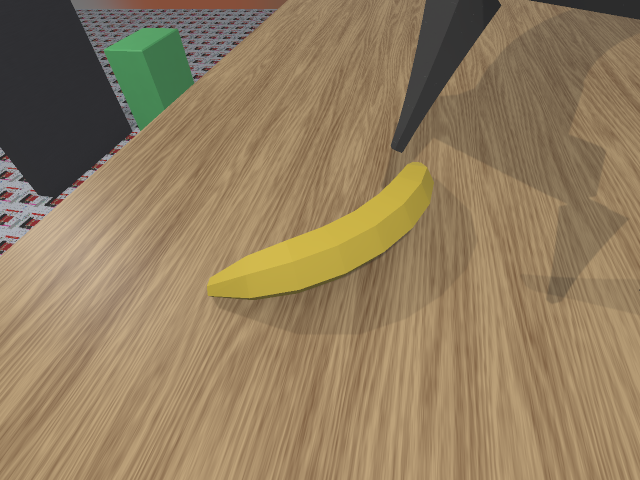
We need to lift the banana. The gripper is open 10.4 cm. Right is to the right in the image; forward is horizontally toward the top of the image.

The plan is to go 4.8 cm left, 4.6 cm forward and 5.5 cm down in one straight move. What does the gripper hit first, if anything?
The table
